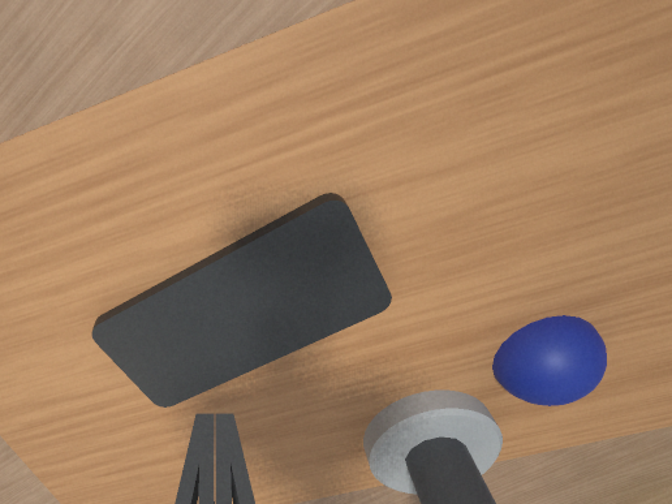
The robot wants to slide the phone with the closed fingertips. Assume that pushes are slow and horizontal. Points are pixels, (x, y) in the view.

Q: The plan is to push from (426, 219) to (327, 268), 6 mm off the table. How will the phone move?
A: It slides along with almost no turn.
